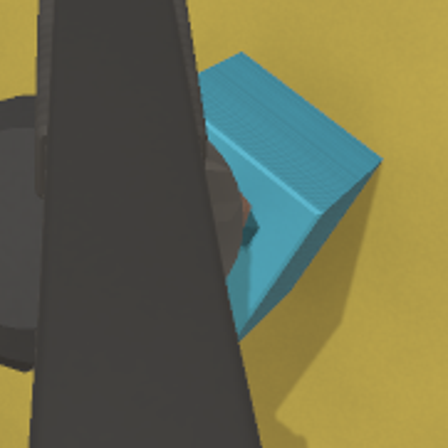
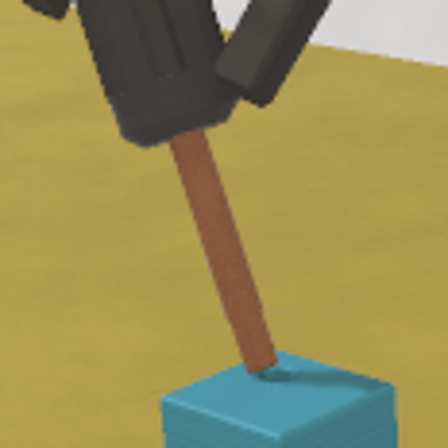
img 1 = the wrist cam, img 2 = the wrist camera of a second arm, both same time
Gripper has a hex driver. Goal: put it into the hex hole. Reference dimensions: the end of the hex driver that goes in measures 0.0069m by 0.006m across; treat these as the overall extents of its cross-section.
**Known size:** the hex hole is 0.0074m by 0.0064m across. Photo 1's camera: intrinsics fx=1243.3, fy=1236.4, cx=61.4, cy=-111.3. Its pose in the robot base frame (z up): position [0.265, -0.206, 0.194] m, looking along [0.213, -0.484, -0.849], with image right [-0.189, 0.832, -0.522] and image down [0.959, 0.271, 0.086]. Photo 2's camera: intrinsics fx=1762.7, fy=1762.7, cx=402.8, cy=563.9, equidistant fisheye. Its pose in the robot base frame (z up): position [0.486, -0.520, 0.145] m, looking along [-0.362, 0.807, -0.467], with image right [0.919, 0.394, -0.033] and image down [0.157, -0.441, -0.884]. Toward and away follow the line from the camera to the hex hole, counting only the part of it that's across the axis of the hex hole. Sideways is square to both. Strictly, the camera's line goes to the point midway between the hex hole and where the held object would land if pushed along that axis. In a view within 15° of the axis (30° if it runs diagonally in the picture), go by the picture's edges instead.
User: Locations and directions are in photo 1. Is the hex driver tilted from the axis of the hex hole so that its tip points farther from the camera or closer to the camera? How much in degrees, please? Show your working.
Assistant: If it were straight, the hex driver would be seen about 31° from end-on
It's seen about 11° from end-on
Its back end leans 31 - 11 = 20° closer to the camera, so its tip points farther from the camera
=> 20° farther

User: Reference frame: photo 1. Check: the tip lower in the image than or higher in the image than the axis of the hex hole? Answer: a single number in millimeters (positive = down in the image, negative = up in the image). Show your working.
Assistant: Tip at [229, 209], hex hole at [233, 224]
Gap along the axis ≈ 1.2 mm
Pushed straight in, it lands at [232, 206]
Its miss has a component of 15.5 px up in the image
Scale that way ≈ 7.06 px/mm
Offset = 15.5 / 7.06 = 2.2 mm
=> -2.2

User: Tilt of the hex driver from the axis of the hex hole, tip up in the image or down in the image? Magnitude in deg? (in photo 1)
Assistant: 6° down

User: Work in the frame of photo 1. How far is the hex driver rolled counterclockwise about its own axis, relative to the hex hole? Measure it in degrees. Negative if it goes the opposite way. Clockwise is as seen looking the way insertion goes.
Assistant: 17
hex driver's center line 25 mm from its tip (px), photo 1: [190, 212]
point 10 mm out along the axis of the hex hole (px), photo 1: [205, 247]
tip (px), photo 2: [263, 368]
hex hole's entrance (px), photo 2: [278, 374]
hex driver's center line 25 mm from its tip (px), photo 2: [219, 236]
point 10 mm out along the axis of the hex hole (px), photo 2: [275, 322]
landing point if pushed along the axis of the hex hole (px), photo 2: [263, 374]

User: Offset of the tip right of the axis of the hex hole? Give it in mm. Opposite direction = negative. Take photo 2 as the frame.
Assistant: -2.7

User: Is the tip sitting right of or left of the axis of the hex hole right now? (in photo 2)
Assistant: left
